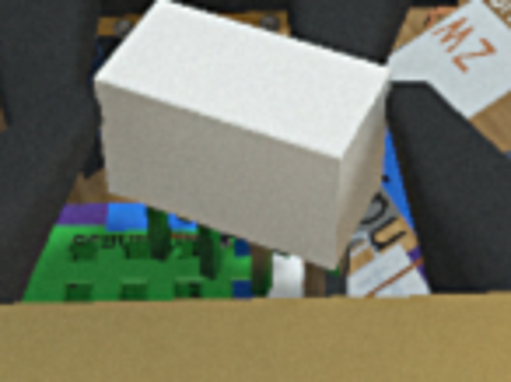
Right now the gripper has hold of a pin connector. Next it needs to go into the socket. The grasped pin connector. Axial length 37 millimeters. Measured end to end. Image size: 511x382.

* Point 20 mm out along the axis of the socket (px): [150, 176]
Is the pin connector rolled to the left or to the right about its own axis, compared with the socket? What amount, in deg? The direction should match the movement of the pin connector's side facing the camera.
24.6 degrees left
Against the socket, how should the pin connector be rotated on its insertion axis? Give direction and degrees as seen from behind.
Anticlockwise 24.6°
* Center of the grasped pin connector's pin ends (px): [248, 261]
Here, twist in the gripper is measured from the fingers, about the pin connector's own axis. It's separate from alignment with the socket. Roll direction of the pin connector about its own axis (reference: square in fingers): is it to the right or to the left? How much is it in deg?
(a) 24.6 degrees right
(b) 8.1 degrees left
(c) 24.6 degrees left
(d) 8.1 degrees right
c
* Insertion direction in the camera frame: [-0.01, 0.71, 0.70]
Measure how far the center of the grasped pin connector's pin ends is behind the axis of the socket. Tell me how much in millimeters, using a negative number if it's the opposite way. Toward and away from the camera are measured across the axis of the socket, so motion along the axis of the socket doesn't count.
-3
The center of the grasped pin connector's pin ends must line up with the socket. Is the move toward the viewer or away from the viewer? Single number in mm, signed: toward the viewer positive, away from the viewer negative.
-3
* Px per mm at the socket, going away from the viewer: 5.3
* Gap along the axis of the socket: 3 mm
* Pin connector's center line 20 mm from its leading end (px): [246, 166]
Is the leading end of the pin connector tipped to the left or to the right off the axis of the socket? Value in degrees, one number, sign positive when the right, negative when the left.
-1.4
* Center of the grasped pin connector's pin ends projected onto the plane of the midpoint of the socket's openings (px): [248, 272]
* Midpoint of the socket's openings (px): [162, 268]
